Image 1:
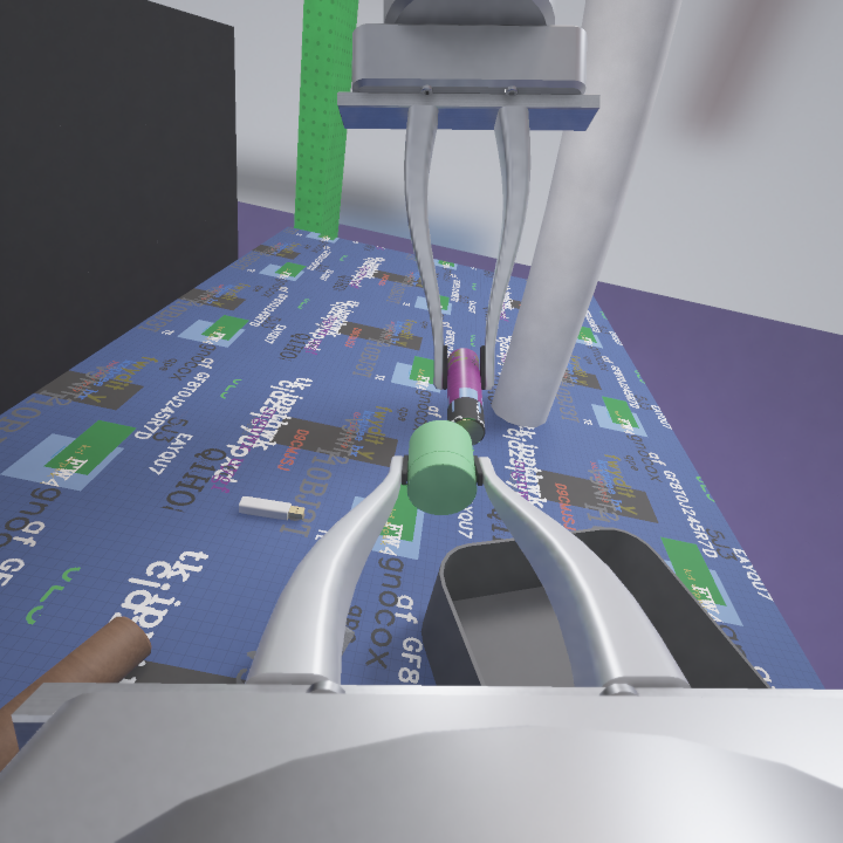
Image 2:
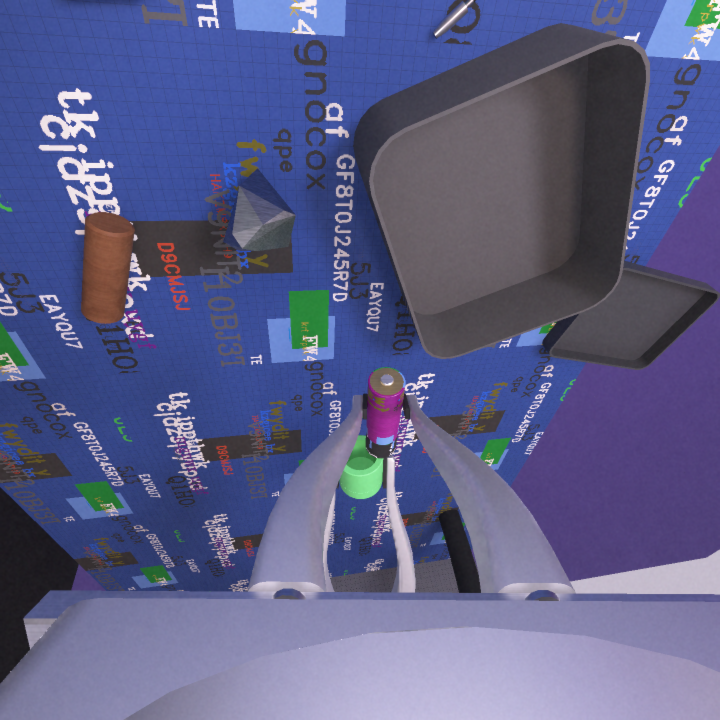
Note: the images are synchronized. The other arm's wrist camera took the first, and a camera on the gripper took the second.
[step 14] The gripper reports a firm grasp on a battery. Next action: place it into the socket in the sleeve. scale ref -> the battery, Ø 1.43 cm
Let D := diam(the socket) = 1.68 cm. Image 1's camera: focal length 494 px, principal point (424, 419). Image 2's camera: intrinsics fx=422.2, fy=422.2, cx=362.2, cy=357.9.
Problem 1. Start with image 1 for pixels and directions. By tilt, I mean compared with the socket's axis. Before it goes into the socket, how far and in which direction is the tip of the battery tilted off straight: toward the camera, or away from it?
4° away from the camera

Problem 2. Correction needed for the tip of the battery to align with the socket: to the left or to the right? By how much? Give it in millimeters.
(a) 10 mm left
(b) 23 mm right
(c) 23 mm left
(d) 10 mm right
a

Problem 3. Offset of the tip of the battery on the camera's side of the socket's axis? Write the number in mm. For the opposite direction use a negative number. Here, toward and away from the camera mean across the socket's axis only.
-1

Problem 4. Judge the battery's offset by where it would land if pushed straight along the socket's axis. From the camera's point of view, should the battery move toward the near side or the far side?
Toward the near side.
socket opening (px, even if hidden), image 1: (440, 445)
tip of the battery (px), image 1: (466, 433)
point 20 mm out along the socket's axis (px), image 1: (439, 413)
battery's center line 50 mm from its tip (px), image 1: (463, 361)
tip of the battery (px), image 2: (380, 445)
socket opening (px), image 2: (359, 454)
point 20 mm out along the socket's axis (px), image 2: (359, 431)
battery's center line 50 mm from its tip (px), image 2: (386, 381)
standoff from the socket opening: 8 mm
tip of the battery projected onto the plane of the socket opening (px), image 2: (380, 453)
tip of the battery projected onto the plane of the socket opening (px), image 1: (467, 446)
